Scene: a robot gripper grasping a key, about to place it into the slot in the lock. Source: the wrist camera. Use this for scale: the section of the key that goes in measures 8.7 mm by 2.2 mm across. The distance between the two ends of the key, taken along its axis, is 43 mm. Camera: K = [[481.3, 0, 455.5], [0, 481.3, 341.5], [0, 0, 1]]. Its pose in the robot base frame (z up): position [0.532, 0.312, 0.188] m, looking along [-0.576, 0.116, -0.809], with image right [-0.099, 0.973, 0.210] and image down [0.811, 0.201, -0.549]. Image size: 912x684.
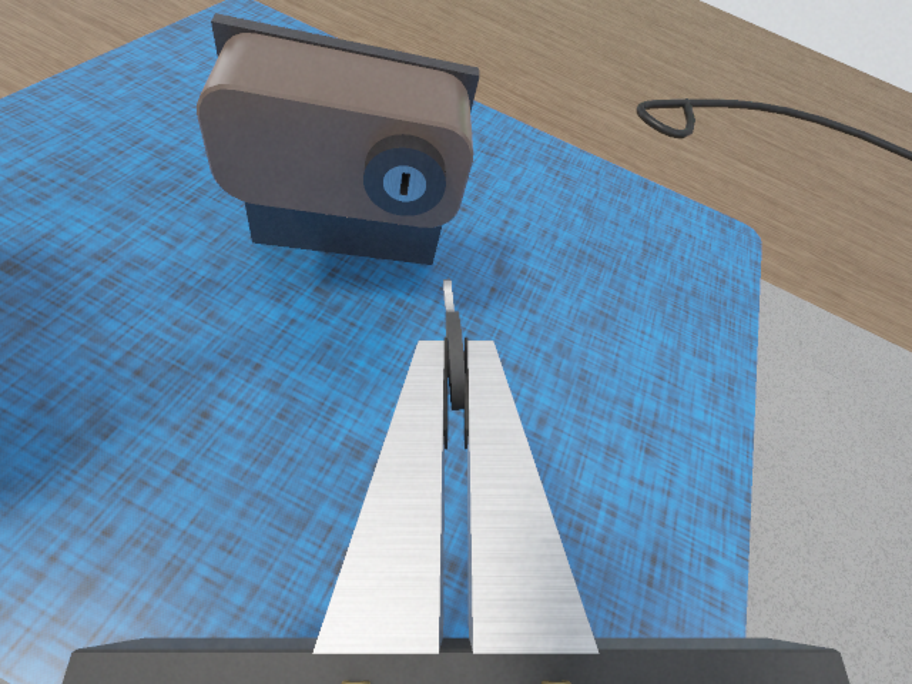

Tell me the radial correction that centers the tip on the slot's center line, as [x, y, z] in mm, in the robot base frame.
[1.8, -13.5, -1.0]
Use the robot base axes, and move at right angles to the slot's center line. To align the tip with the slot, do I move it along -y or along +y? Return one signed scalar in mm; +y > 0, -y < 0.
-13
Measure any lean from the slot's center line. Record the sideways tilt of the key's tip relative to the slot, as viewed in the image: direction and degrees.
Left, 2°
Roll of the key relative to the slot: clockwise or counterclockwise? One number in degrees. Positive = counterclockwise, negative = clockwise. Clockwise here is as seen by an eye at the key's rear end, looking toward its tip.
12
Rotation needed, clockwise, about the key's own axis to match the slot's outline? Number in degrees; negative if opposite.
12
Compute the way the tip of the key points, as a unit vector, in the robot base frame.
[-0.97, -0.14, -0.20]
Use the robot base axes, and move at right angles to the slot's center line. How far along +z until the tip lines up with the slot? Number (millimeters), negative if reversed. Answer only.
-1
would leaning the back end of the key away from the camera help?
yes
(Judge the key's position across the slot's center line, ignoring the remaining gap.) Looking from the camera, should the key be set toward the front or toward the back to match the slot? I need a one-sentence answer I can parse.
It should be set toward the front.
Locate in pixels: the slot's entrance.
(404,184)
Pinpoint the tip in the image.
(446,282)
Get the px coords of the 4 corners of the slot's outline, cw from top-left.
(402,172), (410,173), (407,195), (399,194)
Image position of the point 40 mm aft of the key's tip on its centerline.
(457,387)
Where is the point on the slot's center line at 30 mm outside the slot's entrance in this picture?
(402,247)
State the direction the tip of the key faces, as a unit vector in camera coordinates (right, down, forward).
[-0.08, -0.71, 0.70]
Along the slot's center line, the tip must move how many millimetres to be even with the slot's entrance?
43 mm
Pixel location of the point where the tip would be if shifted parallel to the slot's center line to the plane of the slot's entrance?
(444,187)
